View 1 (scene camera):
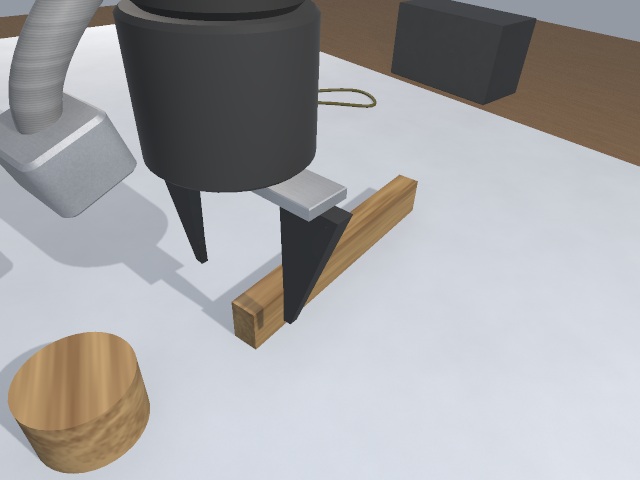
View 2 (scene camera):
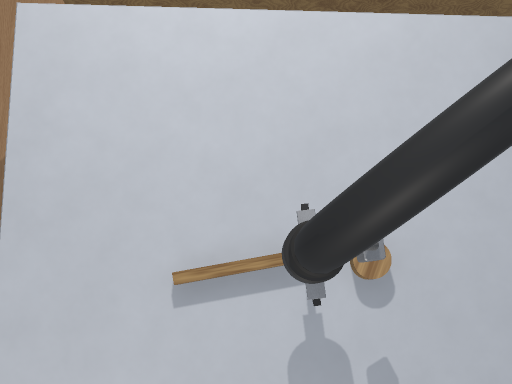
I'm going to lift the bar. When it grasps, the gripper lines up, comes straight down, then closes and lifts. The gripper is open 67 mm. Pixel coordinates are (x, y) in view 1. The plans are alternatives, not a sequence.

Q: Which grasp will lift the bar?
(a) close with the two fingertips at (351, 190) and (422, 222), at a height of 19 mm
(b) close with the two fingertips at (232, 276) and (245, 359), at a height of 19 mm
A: (a)

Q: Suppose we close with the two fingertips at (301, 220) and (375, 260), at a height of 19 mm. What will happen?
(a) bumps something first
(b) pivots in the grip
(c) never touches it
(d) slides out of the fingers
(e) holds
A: e

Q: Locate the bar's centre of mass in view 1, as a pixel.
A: (340, 246)
